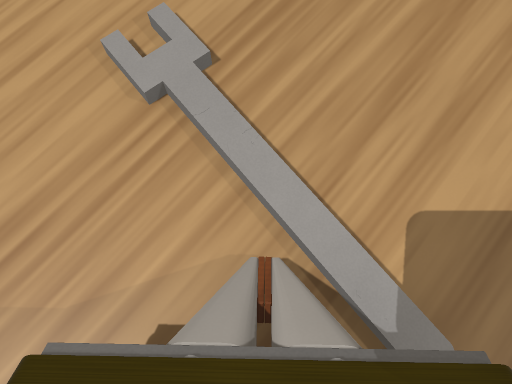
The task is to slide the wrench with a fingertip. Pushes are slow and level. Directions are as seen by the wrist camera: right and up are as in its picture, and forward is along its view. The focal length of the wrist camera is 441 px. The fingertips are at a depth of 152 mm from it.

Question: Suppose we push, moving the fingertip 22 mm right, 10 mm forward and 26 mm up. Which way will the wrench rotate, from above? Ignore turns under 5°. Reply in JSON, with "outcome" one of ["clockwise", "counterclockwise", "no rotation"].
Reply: {"outcome": "counterclockwise"}

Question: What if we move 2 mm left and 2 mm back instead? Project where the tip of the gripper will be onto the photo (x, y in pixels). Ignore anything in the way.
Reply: (260, 267)
